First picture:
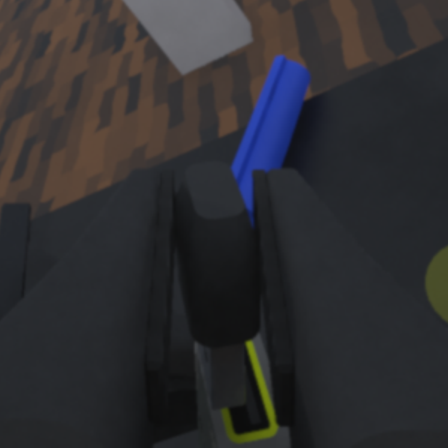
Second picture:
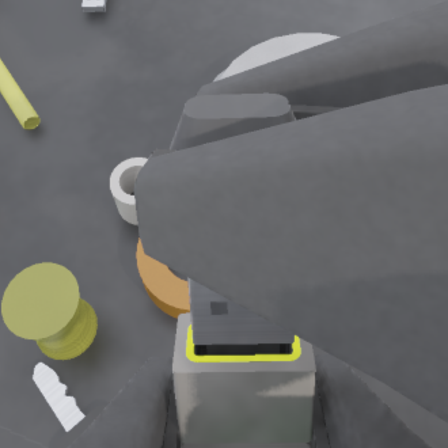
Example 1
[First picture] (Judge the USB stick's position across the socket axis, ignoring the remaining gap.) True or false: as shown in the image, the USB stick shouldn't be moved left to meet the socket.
True
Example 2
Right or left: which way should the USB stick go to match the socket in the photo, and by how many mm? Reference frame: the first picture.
Right, 3.1 mm
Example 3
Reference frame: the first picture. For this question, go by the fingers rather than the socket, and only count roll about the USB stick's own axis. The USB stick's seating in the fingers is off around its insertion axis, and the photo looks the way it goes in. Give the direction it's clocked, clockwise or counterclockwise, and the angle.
counterclockwise, 12°
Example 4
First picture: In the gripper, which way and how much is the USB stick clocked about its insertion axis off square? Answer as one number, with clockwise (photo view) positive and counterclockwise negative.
-12°
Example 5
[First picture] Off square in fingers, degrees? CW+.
-12°
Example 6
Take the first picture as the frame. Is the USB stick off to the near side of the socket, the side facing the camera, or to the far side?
near
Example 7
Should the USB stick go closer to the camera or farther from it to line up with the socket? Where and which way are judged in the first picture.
Farther
